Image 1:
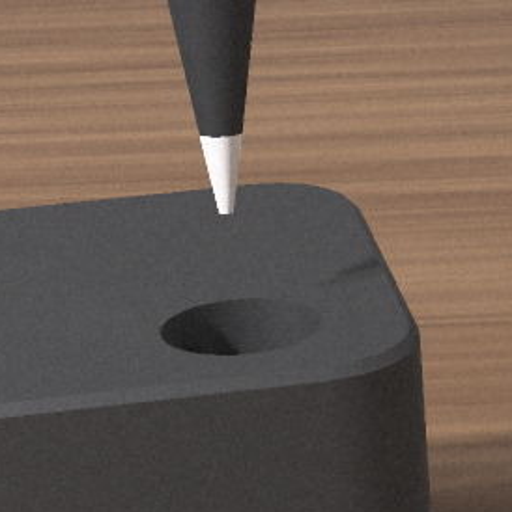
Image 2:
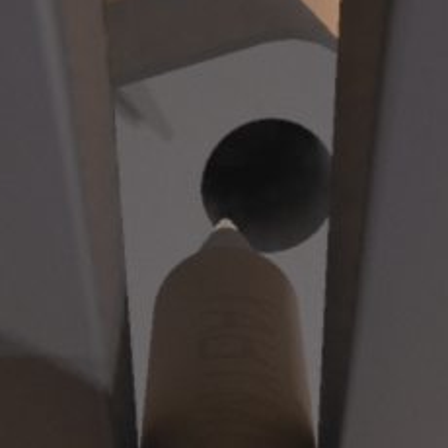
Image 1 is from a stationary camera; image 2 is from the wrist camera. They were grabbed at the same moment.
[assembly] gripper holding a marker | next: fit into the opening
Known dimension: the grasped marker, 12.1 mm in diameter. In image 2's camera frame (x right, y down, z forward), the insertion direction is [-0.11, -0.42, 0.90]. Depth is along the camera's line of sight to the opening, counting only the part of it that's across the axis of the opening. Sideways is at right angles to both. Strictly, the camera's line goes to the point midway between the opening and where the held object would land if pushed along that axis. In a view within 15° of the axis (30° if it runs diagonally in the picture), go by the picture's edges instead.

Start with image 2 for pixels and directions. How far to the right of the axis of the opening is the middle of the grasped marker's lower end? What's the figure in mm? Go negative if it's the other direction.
-5.5
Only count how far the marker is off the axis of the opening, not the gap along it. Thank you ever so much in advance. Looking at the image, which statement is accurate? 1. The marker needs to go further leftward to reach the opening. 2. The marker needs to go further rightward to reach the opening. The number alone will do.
2
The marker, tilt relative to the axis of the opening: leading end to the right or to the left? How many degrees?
6° right
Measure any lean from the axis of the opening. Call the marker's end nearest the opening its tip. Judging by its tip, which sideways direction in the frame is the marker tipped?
Right
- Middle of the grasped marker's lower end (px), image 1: (226, 212)
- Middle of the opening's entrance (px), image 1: (241, 326)
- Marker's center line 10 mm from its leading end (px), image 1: (218, 96)
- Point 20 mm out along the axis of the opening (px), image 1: (221, 98)
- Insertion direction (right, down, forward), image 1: [0.04, 0.92, 0.40]
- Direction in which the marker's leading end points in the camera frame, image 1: [0.03, 0.96, 0.29]
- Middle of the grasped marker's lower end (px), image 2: (225, 225)
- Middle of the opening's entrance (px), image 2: (269, 186)
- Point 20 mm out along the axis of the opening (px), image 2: (299, 243)
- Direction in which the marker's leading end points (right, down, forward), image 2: [0.00, -0.42, 0.91]
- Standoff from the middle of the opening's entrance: 8.4 mm
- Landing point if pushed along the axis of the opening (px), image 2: (215, 202)
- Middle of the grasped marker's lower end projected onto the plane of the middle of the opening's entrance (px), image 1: (234, 304)
